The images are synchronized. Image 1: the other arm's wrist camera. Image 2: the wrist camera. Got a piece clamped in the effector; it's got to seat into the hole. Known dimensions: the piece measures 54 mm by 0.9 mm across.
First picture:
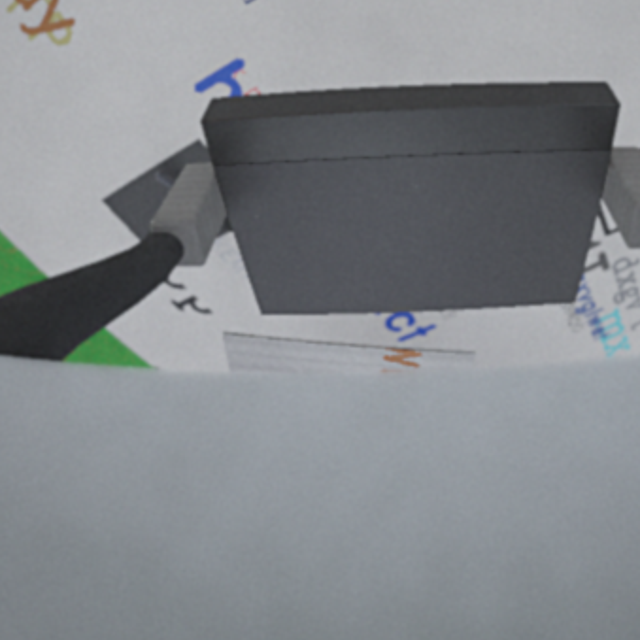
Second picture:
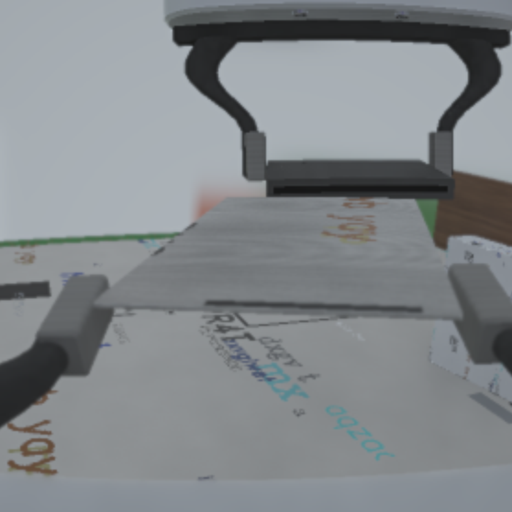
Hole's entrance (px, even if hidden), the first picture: [417, 297]
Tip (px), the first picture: [349, 344]
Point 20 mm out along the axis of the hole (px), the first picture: [420, 356]
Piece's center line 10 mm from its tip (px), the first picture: [347, 370]
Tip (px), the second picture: [319, 198]
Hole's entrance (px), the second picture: [362, 188]
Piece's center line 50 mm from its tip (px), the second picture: [298, 243]
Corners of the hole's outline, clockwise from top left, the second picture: [273, 186], [447, 185], [447, 192], [273, 194]
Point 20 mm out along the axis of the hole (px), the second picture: [373, 202]
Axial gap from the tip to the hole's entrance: 14 mm
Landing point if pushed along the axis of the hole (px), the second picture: [315, 189]
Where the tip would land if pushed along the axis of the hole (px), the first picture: [340, 300]
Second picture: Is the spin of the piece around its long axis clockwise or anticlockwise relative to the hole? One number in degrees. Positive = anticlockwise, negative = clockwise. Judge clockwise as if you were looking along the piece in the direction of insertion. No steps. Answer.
0.1
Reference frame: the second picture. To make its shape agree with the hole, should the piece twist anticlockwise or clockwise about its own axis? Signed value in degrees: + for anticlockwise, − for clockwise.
-0.1
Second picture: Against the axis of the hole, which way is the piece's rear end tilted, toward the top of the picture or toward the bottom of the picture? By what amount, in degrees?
Up, 1.0°
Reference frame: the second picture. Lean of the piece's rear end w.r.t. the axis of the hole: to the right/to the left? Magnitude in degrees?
Left, 9.5°
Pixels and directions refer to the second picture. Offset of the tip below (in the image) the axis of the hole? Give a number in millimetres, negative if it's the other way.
0
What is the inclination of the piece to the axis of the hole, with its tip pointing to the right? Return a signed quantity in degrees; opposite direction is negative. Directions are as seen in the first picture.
9.6
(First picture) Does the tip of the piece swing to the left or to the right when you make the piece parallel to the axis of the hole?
Left
